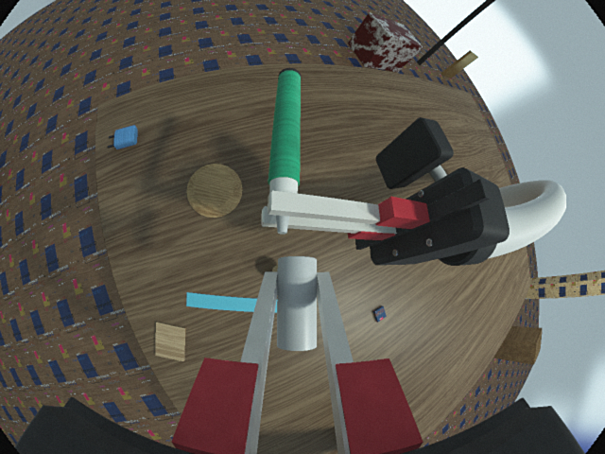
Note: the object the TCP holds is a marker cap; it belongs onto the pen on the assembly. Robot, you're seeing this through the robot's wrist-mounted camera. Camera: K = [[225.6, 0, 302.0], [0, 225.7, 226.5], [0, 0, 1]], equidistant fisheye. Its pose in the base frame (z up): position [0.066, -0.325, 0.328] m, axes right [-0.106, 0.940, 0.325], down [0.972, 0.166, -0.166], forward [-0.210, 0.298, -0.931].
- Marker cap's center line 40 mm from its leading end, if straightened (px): x=296, y=335
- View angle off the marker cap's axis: 81.6°
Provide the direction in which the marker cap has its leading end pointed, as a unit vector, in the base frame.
[-0.99, -0.07, -0.11]
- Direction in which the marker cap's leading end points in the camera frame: [0.00, -0.96, 0.29]
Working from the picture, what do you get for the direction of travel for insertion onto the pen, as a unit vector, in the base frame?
[-0.99, -0.07, -0.11]
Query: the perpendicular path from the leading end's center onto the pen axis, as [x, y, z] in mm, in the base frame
[0.3, -9.3, 3.6]
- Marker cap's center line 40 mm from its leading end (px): x=296, y=335
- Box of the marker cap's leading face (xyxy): [278, 256, 316, 261]
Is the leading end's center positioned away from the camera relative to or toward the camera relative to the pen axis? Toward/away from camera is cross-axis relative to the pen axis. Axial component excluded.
Away
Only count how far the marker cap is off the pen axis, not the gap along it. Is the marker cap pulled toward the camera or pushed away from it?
pushed
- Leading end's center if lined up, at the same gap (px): x=281, y=257
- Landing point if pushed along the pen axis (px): x=297, y=236
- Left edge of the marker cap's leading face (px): x=277, y=258
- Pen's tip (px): x=282, y=232
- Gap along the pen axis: 0.0125 m
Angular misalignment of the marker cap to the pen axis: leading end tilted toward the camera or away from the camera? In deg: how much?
0.0°
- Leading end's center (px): x=297, y=259
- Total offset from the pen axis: 0.0100 m
